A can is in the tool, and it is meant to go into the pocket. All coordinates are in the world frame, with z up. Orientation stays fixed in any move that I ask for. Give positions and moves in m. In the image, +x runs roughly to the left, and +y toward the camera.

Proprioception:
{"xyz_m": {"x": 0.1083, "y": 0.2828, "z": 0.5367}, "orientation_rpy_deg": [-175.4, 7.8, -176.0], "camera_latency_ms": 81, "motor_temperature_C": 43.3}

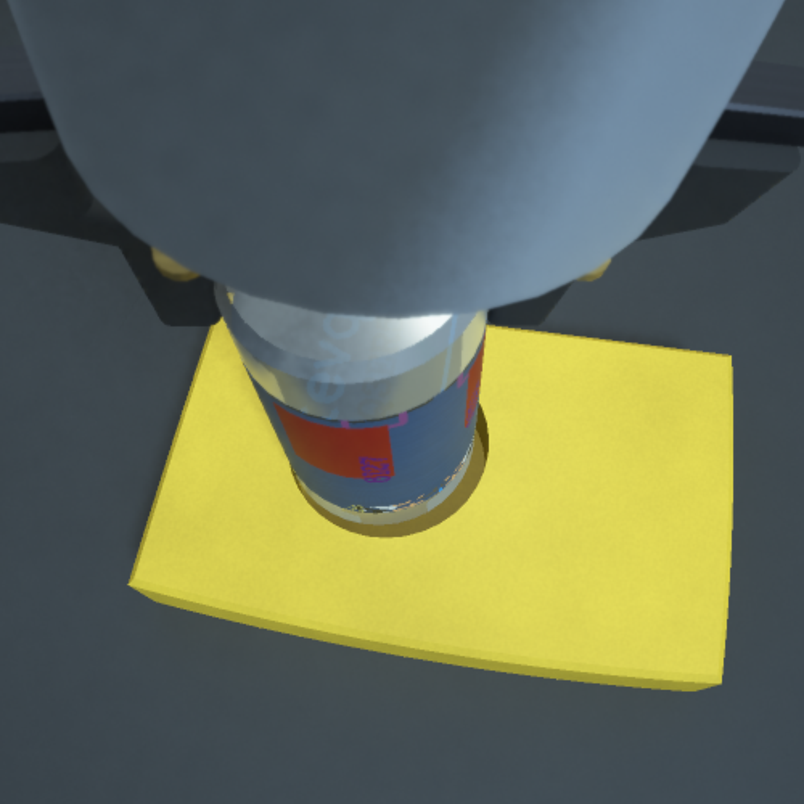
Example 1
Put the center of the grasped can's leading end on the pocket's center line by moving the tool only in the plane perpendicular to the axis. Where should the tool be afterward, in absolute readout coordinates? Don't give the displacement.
{"x": 0.1069, "y": 0.2830, "z": 0.5367}

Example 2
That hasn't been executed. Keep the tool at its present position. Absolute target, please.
{"x": 0.1083, "y": 0.2828, "z": 0.5367}
